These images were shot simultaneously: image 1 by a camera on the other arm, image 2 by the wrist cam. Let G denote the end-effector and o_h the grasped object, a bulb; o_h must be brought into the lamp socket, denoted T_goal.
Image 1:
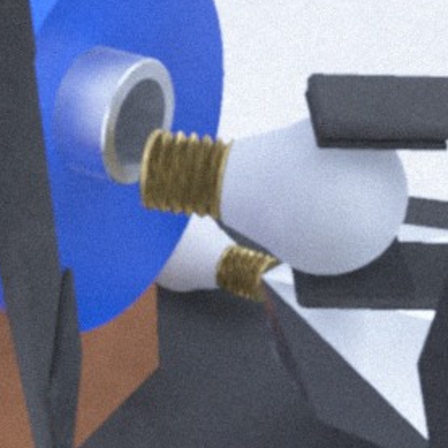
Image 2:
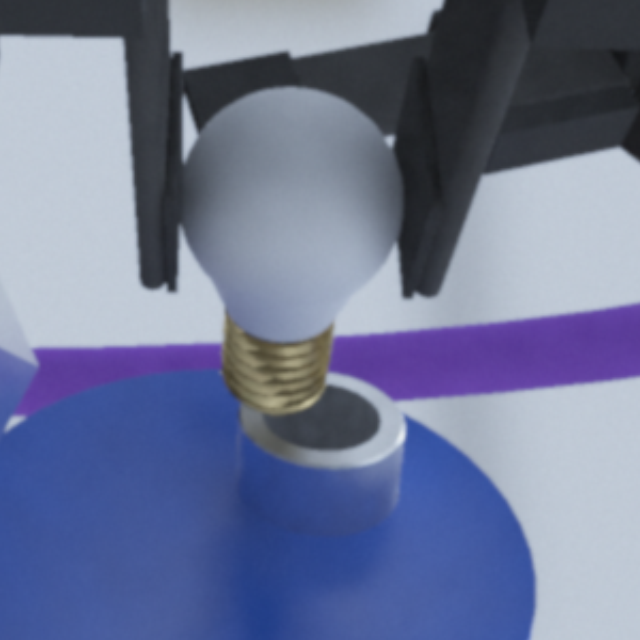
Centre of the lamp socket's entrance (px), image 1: (140, 123)
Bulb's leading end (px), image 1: (150, 169)
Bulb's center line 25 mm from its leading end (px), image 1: (270, 187)
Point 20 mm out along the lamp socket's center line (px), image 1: (224, 149)
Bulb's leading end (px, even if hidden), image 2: (273, 375)
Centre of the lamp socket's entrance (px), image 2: (321, 415)
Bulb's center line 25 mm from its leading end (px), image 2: (284, 259)
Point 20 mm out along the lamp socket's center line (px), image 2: (329, 301)
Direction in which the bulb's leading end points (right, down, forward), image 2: [-0.01, 0.79, 0.61]
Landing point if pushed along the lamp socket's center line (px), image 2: (272, 401)
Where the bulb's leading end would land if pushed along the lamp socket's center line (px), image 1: (131, 163)

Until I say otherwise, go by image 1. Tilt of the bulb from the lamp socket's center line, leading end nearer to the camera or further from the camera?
Nearer

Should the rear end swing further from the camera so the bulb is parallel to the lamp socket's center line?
No

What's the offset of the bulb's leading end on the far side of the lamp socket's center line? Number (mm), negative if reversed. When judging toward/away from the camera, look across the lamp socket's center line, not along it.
1

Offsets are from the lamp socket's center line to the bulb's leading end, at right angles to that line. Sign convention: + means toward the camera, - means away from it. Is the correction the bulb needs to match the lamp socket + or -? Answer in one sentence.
The correction is +.

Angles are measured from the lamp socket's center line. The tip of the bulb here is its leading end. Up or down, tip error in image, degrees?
Down 9°

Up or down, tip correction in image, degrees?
Up 9°

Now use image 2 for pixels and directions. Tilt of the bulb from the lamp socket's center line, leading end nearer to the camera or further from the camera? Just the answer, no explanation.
Further
